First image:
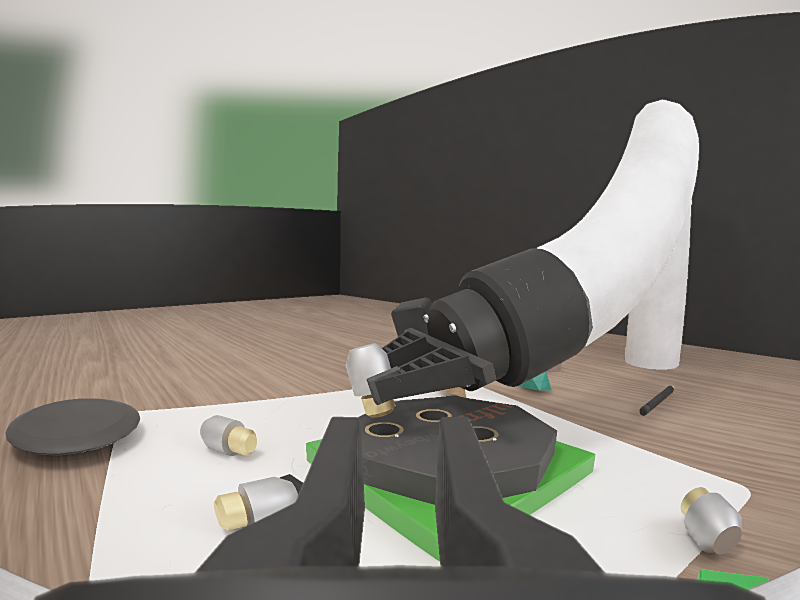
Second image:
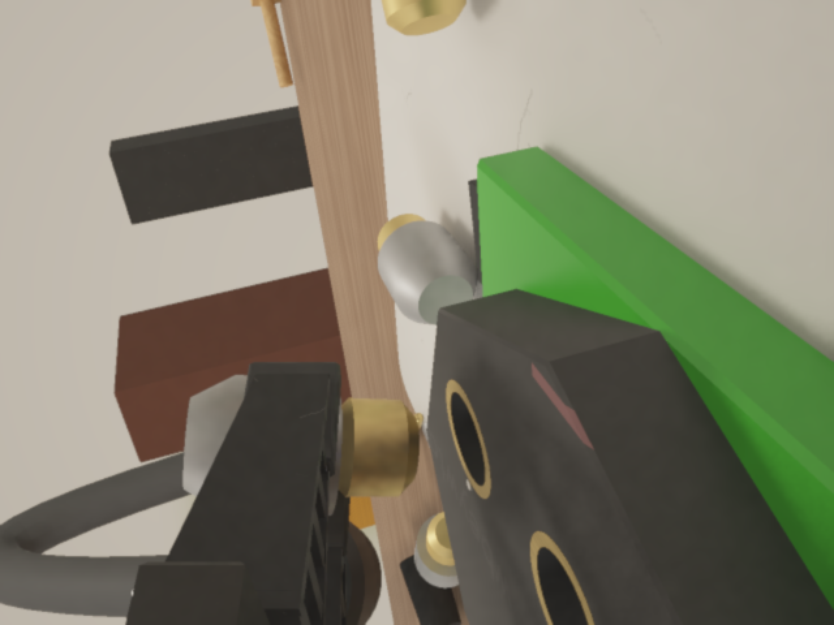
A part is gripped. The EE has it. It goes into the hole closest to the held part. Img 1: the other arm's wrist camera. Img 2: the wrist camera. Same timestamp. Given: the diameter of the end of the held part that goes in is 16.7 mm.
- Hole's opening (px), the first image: [384, 429]
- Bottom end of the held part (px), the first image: [381, 413]
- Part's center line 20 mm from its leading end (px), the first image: [371, 379]
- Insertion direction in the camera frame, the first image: [-0.01, 0.99, 0.11]
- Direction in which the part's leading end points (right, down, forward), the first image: [0.26, 0.96, -0.01]
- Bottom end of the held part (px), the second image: [411, 448]
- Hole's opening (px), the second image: [467, 438]
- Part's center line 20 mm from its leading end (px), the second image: [297, 445]
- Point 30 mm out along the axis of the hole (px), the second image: [300, 487]
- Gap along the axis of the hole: 10 mm
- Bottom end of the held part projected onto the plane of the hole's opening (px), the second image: [463, 433]
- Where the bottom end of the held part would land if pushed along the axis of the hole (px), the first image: [381, 430]
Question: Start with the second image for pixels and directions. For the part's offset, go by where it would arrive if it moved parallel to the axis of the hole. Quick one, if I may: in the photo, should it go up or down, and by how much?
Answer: Down, 1 mm
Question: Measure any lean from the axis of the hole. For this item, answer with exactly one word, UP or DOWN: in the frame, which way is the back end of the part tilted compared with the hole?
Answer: UP
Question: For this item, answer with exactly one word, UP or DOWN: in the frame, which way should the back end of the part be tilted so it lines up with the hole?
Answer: DOWN
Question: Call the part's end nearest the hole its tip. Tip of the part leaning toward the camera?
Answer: No
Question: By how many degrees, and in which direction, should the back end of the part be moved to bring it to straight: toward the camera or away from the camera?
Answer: 5°, away from the camera
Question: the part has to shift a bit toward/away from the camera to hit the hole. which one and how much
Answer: toward, 2 mm
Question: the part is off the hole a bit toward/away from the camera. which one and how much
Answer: away, 2 mm
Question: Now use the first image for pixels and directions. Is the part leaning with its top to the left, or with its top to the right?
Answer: Top to the left
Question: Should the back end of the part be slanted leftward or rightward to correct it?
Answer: It should be slanted rightward.
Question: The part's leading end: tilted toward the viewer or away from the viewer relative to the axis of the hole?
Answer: Toward
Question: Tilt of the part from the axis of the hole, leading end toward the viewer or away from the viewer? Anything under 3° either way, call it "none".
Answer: Toward
